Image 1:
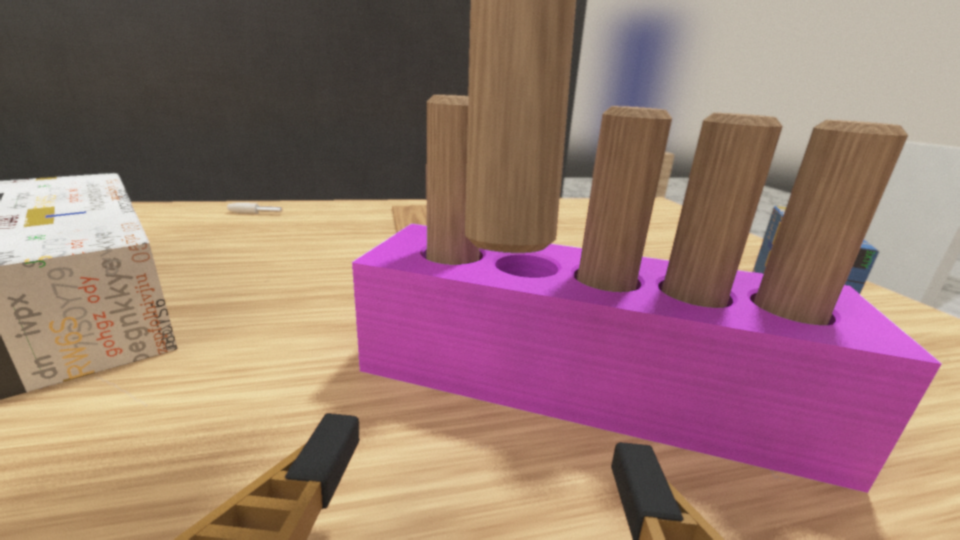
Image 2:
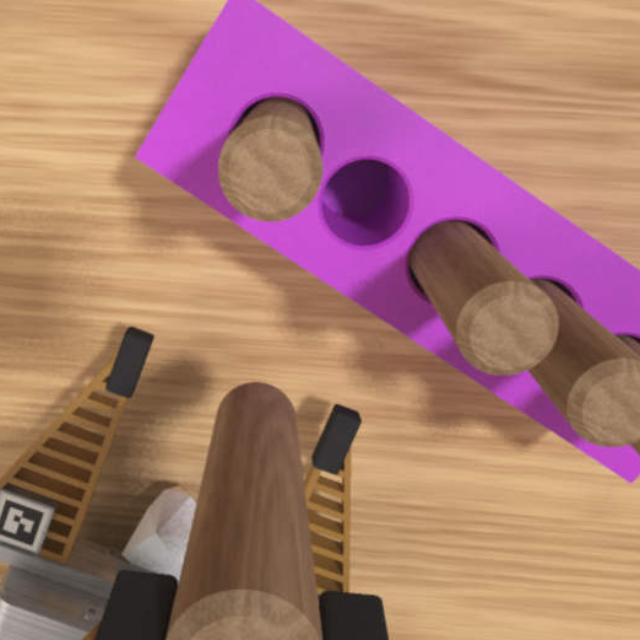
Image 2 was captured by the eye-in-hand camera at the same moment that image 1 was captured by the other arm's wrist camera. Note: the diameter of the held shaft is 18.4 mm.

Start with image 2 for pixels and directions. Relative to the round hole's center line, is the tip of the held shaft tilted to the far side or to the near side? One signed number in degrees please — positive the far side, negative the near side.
8
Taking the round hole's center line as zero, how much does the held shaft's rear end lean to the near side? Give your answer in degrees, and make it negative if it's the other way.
8
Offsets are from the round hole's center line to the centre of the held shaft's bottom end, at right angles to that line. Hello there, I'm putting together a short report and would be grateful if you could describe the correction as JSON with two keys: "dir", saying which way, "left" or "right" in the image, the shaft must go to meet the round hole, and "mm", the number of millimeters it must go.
{"dir": "right", "mm": 29.9}
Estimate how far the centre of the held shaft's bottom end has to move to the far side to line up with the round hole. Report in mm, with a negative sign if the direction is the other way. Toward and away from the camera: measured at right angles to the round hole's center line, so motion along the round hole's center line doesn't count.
-42.8
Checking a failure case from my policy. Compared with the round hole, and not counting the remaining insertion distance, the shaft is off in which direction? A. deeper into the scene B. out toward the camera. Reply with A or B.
A
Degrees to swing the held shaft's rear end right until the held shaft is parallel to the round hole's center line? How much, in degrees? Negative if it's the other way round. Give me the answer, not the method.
-3
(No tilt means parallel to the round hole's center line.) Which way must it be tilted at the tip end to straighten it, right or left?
right
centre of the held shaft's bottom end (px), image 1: (509, 245)
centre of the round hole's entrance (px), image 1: (526, 263)
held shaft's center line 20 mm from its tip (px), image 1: (515, 143)
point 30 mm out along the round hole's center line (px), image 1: (536, 173)
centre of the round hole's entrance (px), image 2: (365, 204)
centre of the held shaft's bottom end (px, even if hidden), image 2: (256, 418)
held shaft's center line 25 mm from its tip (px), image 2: (254, 457)
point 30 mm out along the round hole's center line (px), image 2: (379, 230)
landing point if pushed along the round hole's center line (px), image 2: (260, 376)
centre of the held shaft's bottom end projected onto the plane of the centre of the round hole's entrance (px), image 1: (501, 348)
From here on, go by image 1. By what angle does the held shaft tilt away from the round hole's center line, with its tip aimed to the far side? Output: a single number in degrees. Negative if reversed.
-8
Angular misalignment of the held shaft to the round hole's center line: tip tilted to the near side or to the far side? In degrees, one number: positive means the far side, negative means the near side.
-8
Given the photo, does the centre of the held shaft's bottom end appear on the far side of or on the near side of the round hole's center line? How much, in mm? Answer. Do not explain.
near side, 52.0 mm
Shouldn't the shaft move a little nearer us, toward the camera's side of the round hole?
No
